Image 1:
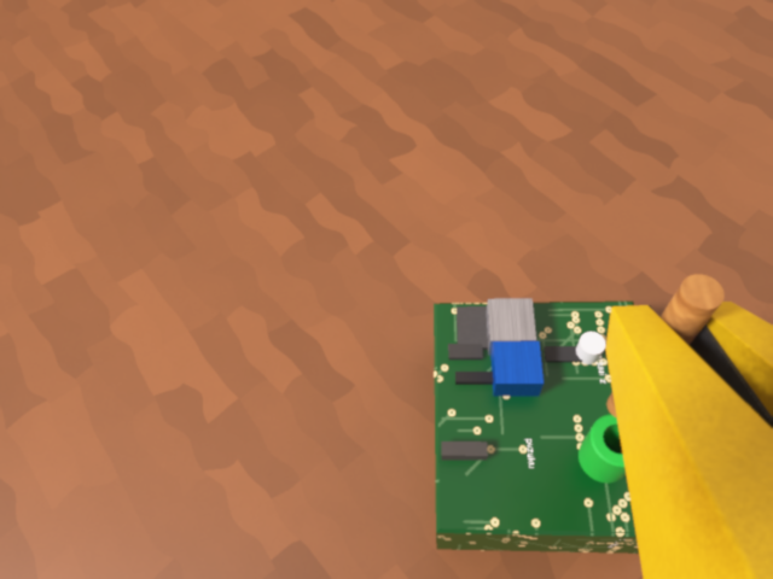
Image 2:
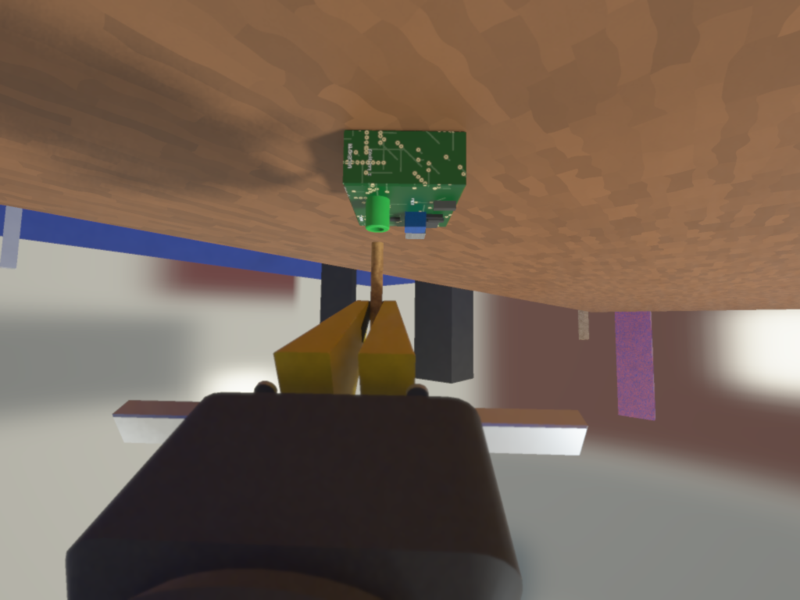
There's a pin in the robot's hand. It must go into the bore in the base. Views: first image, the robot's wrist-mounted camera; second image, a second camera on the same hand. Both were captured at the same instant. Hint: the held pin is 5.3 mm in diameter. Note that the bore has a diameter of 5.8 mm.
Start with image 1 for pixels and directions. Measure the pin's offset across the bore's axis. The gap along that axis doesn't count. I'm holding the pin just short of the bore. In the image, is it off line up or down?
up
